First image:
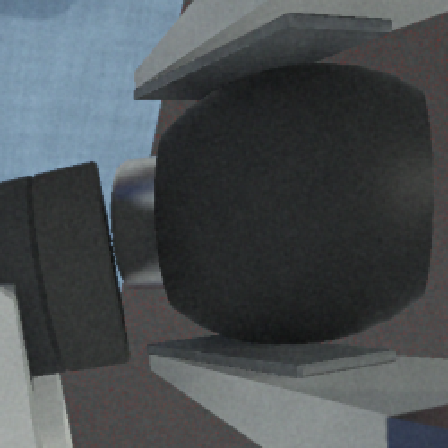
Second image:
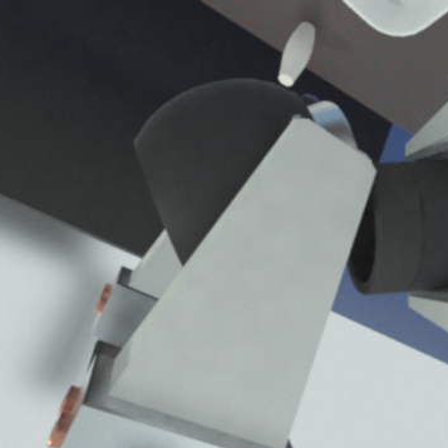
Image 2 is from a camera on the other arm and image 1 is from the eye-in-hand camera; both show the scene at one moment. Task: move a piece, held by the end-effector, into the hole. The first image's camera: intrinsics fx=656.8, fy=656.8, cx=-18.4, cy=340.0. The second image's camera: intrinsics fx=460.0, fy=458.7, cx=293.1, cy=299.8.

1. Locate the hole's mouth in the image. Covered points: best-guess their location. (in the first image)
(113, 262)
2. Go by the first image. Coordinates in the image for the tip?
(128, 226)
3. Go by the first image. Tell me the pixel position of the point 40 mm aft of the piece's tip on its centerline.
(409, 197)
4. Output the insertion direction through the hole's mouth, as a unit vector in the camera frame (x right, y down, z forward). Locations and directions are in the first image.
[-0.96, 0.16, 0.23]
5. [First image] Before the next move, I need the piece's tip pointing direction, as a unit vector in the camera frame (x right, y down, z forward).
[-0.89, 0.02, 0.46]
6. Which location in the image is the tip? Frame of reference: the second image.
(339, 150)
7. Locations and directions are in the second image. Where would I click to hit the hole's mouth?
(358, 230)
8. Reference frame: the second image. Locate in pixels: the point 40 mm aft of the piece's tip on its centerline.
(166, 209)
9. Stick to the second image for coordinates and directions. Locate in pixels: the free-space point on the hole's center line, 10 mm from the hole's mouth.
(314, 233)
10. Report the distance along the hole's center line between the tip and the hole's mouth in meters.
0.0030 m
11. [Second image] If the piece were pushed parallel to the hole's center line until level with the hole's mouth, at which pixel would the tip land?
(352, 150)
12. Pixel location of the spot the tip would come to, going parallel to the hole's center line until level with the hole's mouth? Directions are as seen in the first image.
(110, 230)
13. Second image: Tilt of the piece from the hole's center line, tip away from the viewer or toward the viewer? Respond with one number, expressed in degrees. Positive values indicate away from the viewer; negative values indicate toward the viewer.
4.1
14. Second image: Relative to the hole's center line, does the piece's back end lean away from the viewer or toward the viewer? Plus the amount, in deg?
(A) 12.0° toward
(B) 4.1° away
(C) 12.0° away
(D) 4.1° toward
D
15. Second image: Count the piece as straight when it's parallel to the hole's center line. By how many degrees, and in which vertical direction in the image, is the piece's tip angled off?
15.4° up
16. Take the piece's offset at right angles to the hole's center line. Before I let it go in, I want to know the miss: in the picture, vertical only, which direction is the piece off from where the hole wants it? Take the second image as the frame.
Up
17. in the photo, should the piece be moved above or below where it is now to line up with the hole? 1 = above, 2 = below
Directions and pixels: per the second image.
2
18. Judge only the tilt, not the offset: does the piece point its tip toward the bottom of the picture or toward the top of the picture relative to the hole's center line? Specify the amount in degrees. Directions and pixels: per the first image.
up, 5.7°
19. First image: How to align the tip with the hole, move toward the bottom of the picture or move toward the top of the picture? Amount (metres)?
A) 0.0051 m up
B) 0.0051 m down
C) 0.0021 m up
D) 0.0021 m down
B
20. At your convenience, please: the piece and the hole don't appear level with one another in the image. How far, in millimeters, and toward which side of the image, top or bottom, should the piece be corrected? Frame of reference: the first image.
Toward the bottom, 5.1 mm
